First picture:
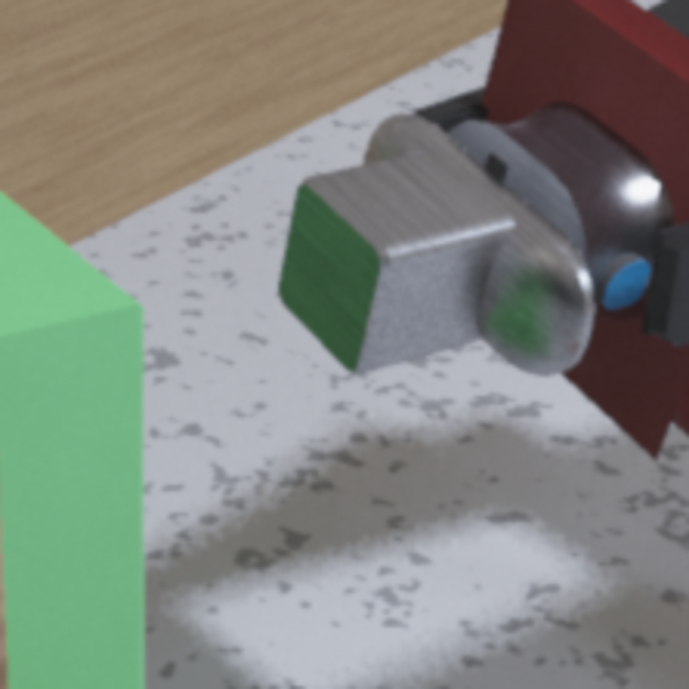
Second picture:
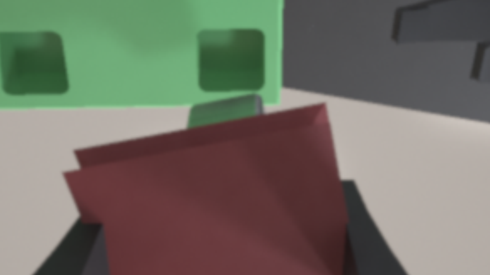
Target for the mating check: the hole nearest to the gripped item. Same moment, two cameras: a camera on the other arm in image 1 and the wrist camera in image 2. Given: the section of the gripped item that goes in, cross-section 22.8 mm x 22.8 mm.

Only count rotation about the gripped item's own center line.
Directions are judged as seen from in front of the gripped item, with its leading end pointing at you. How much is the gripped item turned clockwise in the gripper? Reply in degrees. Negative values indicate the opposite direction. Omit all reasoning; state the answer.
12
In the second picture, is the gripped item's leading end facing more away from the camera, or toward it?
away
